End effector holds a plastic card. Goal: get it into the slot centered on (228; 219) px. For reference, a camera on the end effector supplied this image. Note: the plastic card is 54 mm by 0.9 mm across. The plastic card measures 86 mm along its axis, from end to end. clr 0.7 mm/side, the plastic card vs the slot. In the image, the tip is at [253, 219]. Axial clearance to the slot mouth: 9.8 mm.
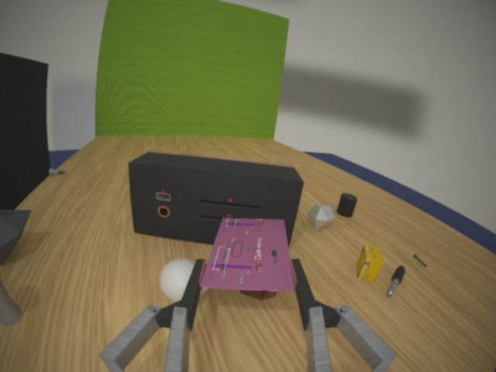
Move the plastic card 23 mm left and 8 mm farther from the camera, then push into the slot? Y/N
No. Swing the plastic card's rear end 4 degrees right, pivoting on its tip. Twist it 7 degrees clockwise, as seen from its rear end. Then make that move, and push it straight in.

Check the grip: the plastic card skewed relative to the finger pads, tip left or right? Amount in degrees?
Right, 4 degrees
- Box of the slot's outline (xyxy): [199, 215, 257, 224]
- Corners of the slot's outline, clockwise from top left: [199, 215], [257, 221], [257, 224], [199, 217]
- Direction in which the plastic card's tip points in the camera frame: [0.06, -0.34, 0.94]
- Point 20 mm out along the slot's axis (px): [226, 231]
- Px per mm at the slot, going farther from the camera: 0.9
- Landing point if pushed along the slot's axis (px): [253, 214]
